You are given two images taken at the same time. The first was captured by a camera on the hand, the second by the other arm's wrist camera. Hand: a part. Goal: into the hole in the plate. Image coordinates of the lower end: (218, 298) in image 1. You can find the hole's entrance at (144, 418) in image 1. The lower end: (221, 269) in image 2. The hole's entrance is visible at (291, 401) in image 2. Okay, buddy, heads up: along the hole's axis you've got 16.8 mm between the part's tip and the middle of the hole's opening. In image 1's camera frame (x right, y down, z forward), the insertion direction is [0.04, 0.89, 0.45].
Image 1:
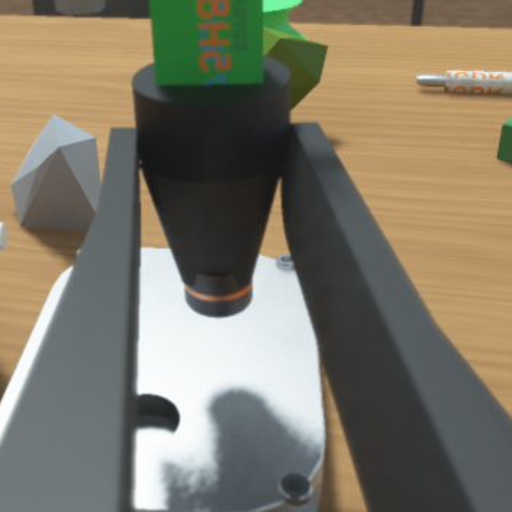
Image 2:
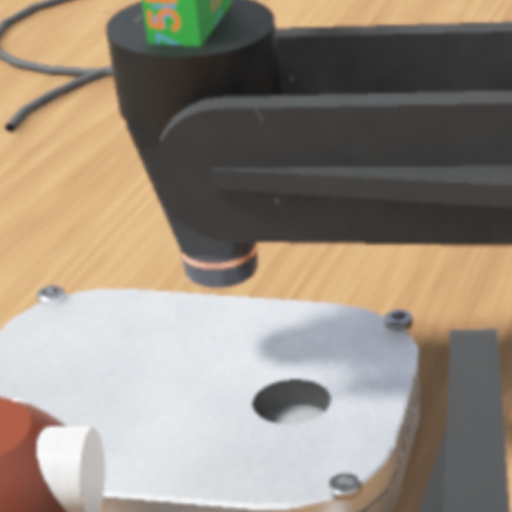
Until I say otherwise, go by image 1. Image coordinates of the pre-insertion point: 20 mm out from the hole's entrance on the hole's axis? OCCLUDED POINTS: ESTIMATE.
(138, 326)
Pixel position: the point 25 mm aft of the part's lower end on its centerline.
(214, 173)
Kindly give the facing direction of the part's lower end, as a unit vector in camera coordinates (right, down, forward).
[0.06, 0.89, 0.45]
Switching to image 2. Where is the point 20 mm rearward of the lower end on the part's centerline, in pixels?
(208, 159)
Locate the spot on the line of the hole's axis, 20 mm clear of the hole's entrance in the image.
(281, 296)
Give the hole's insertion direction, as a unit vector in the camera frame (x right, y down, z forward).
[0.00, 0.80, 0.60]
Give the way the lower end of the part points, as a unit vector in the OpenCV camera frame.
[-0.01, 0.79, 0.62]
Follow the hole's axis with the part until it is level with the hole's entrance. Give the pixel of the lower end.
(232, 354)
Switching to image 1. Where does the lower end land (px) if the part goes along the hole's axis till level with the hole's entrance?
(218, 371)
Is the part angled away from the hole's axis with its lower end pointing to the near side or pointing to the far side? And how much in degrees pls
0°
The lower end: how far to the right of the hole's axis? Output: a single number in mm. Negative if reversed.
13.8
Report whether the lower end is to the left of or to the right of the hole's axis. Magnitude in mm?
13.8 mm right
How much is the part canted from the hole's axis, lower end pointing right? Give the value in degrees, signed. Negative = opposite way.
2
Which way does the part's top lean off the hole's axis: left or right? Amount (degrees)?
2° left
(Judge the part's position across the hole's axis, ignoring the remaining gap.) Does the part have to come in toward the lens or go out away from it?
in
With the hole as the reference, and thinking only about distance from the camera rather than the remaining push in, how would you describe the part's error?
Further from the camera than the target
